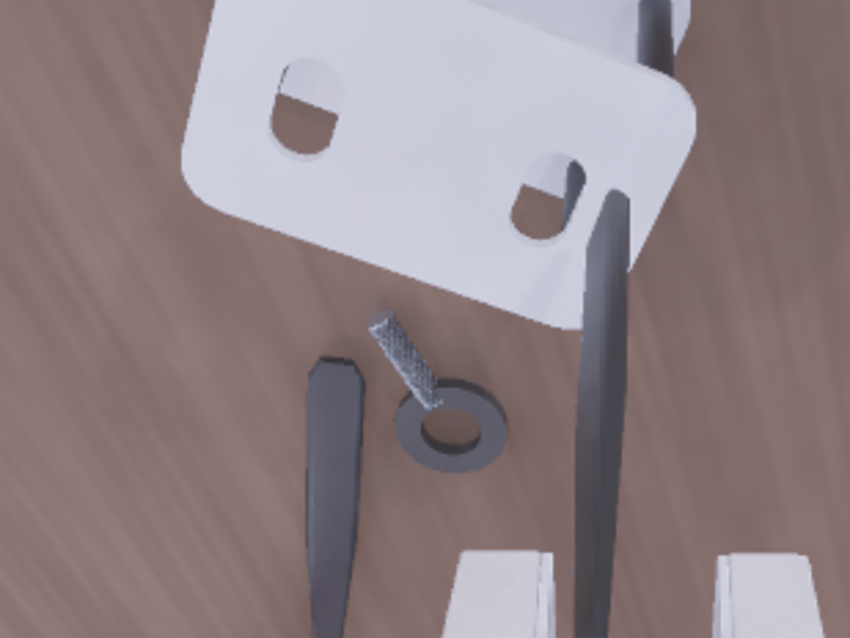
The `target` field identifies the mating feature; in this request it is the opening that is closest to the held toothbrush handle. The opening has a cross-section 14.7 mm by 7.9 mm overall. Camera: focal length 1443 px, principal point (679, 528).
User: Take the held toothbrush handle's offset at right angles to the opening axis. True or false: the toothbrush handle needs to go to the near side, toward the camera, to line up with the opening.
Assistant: False
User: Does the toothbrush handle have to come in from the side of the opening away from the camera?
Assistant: No
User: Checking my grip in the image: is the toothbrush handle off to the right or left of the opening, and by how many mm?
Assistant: Right, 8.0 mm
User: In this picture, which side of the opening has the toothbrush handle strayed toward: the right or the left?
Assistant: It has strayed toward the right.
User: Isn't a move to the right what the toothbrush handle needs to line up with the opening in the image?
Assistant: No
